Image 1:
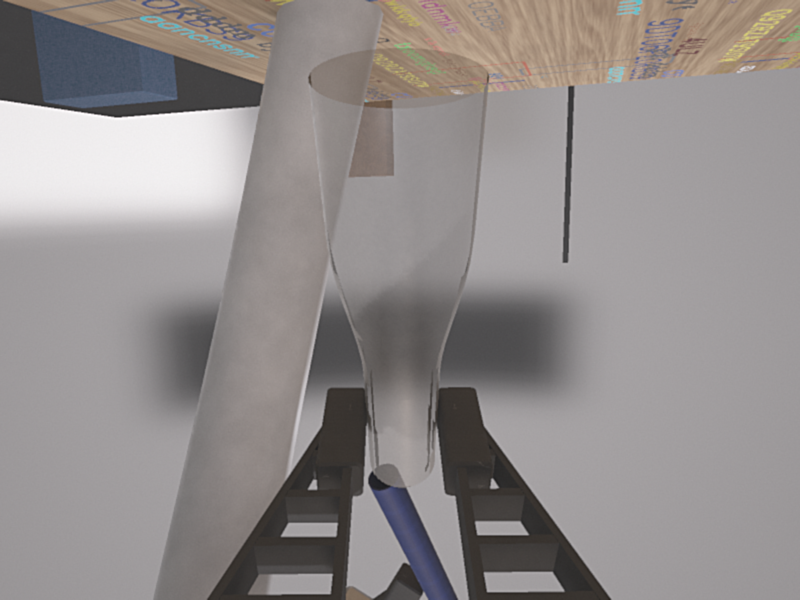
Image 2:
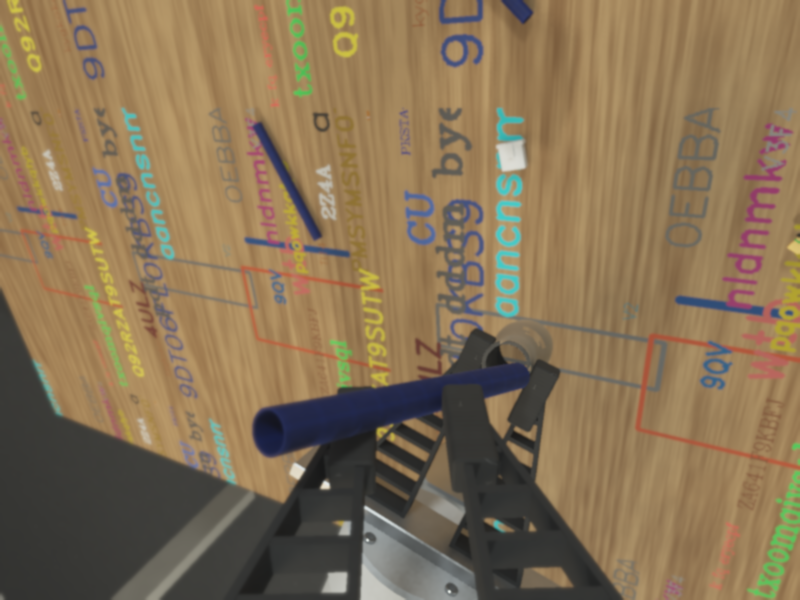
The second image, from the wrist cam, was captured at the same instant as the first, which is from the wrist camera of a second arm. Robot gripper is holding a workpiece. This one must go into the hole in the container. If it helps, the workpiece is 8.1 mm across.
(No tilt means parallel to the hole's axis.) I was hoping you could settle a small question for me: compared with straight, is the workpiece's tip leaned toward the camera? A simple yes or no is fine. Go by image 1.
No

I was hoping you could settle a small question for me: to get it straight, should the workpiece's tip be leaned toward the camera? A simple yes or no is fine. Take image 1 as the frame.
Yes

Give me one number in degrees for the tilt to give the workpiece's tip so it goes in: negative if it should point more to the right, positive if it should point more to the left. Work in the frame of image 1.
-17°

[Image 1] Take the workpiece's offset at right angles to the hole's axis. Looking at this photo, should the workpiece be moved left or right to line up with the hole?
It should be moved right.

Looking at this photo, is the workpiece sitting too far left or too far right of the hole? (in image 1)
It's sitting too far left.

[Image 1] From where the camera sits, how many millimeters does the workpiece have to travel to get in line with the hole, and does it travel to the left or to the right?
5 mm, to the right
